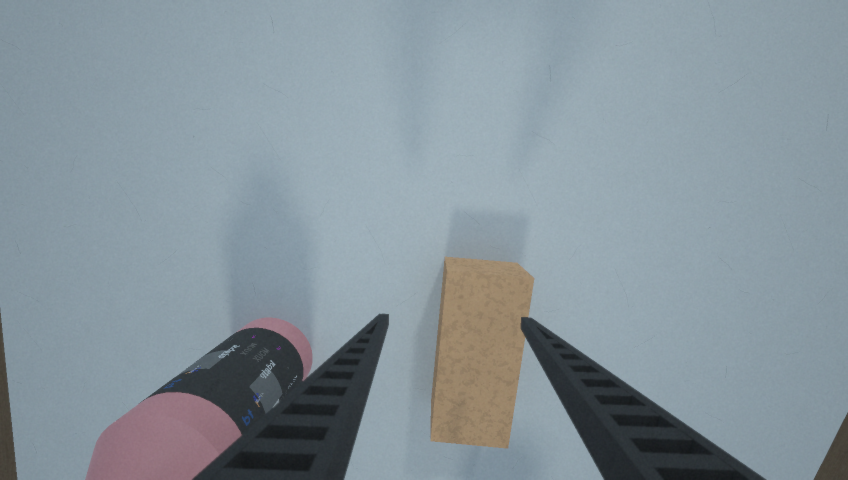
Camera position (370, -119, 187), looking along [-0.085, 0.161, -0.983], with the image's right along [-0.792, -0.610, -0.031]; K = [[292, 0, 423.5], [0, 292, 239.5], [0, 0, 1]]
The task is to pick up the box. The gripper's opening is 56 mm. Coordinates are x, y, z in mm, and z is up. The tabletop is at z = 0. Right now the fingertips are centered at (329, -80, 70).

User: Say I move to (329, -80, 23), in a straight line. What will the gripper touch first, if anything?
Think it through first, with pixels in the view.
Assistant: Path of the gripper's tip: (454, 321) to (448, 284)
Height above the table: 70 mm to 23 mm
After 38 mm, a finger hits the box at (507, 295).
Answer: The box

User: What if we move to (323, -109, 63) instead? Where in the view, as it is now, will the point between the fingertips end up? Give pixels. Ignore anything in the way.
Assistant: (504, 273)

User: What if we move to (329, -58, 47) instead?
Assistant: (424, 332)

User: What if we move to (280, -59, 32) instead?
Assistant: (493, 366)

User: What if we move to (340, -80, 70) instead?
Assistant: (434, 306)
